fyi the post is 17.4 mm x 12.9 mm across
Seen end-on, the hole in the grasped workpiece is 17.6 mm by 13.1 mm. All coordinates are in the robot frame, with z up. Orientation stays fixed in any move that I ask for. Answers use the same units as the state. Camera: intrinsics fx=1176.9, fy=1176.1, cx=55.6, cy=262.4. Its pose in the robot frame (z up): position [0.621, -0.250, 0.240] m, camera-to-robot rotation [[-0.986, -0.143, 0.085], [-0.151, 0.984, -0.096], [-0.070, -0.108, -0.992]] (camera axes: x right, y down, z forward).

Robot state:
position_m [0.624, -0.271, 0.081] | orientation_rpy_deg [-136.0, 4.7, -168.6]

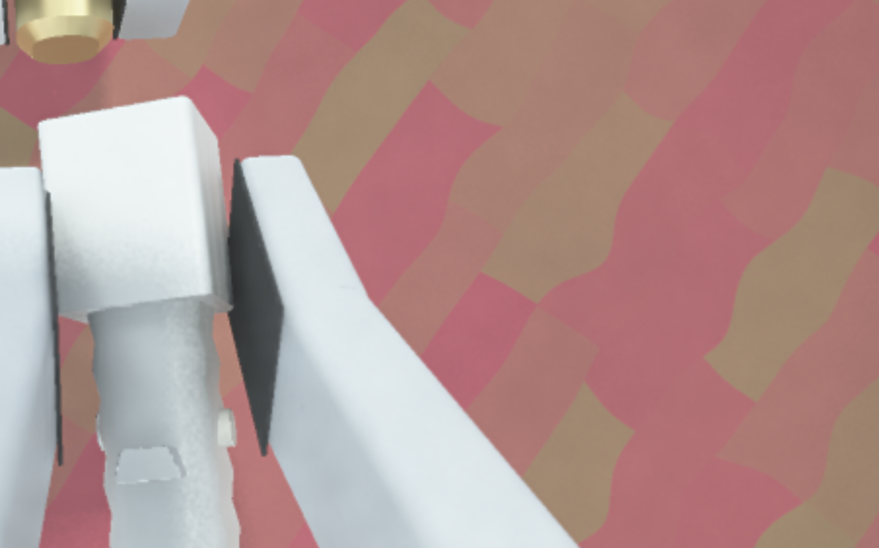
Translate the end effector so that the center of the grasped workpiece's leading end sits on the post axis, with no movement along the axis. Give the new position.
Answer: [0.632, -0.269, 0.082]

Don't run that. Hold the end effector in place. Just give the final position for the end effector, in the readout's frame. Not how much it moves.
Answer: [0.624, -0.271, 0.081]
